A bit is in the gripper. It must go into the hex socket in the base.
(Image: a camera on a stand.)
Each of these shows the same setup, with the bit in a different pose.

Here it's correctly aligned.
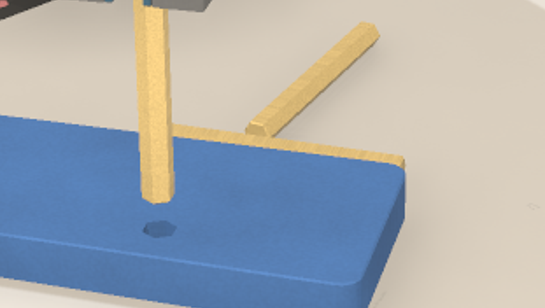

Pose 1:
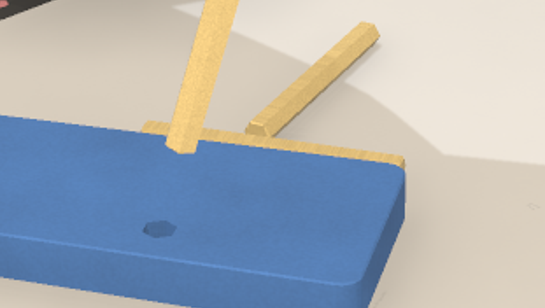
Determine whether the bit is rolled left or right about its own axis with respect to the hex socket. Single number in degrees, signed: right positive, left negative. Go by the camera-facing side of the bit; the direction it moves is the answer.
11
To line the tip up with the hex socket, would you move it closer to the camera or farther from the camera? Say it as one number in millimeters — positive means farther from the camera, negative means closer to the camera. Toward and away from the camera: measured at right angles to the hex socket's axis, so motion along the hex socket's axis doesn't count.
7.8
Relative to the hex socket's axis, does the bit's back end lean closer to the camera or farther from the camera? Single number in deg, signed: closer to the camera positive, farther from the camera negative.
4
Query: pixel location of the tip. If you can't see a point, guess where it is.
(180, 146)
